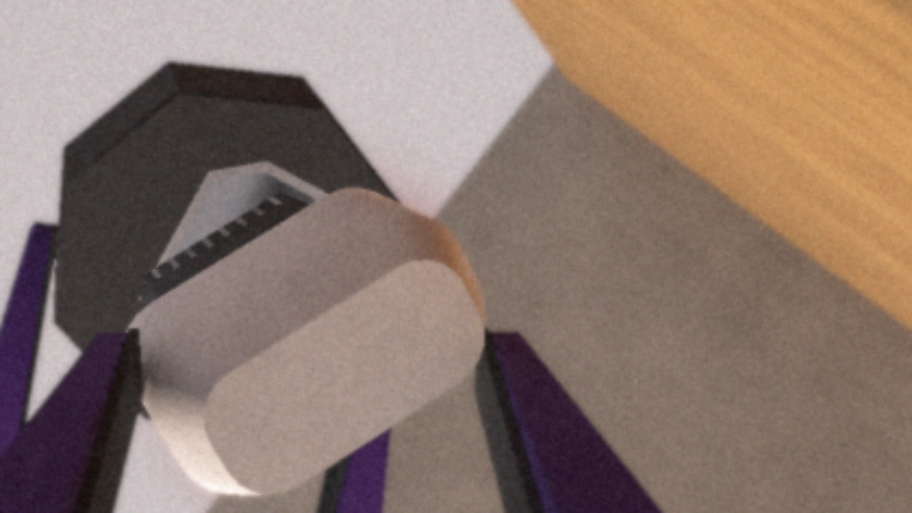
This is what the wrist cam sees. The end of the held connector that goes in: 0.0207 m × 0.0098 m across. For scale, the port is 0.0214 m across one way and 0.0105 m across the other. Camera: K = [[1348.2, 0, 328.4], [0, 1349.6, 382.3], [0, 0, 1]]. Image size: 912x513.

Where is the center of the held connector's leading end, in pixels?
(236,277)
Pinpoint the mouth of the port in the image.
(225,262)
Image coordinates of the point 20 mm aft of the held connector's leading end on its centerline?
(294,330)
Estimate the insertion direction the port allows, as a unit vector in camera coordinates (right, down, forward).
[-0.17, -0.40, 0.90]
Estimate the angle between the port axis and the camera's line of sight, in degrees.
19
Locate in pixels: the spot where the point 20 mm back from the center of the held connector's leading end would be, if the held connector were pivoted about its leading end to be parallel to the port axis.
(264,361)
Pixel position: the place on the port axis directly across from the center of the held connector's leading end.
(248,334)
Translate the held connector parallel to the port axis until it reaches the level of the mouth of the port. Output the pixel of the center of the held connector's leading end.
(214,211)
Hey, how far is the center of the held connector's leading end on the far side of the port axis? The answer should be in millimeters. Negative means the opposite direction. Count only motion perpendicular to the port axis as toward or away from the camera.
-5.7
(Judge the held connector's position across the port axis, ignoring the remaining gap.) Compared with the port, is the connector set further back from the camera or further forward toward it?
Further forward
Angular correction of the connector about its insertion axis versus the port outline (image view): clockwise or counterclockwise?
counterclockwise
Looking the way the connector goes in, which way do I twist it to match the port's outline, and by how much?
Counterclockwise, 32°
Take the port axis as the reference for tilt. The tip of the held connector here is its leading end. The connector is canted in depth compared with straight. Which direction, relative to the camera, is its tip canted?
Away from the camera
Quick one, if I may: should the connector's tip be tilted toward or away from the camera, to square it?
Toward
